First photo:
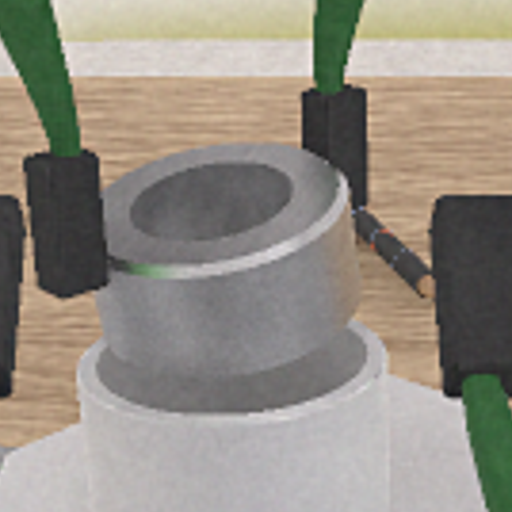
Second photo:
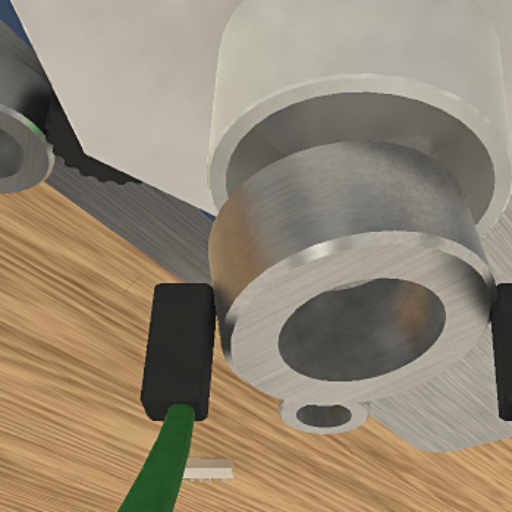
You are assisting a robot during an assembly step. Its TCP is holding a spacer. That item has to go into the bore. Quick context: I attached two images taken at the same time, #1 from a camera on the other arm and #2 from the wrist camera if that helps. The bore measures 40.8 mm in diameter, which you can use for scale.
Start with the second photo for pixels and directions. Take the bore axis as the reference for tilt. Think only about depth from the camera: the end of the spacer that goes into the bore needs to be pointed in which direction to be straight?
Toward the camera

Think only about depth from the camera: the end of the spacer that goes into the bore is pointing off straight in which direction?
Away from the camera

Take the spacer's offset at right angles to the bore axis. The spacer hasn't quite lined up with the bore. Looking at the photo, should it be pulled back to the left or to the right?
It should be pulled back to the right.

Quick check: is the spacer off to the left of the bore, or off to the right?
It's off to the left.

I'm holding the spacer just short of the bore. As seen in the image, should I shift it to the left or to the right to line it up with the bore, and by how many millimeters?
To the right, 3.1 mm

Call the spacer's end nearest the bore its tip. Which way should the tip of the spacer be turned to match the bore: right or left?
Right

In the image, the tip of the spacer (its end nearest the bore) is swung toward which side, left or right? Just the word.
left

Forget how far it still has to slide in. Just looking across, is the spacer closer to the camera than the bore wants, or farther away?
farther away

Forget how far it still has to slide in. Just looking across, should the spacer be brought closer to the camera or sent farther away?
closer

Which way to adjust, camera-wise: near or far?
Near.
